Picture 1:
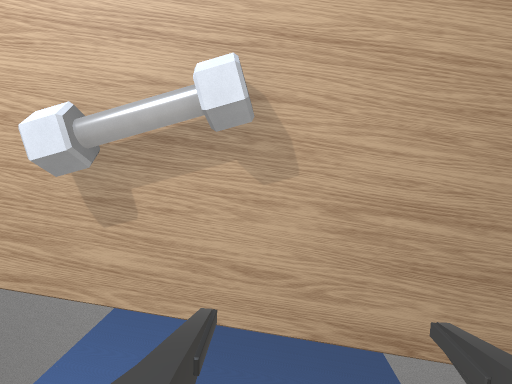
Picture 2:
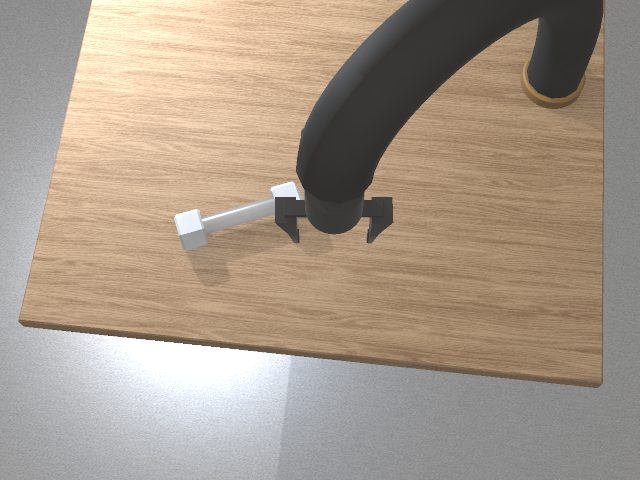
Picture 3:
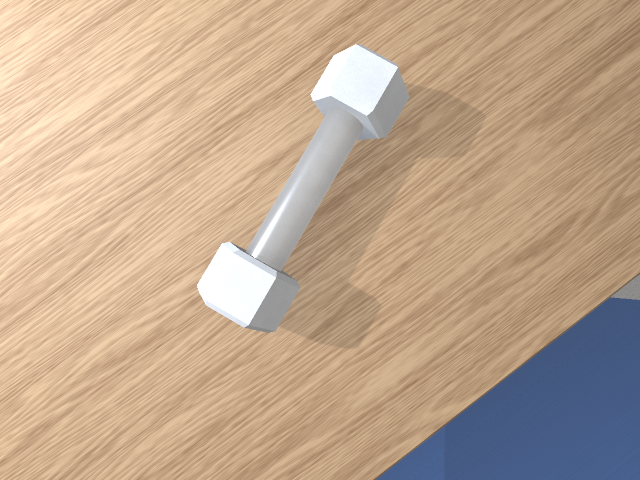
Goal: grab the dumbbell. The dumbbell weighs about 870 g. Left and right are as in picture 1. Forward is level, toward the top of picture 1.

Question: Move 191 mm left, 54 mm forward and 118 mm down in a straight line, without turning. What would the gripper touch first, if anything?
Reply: Nothing
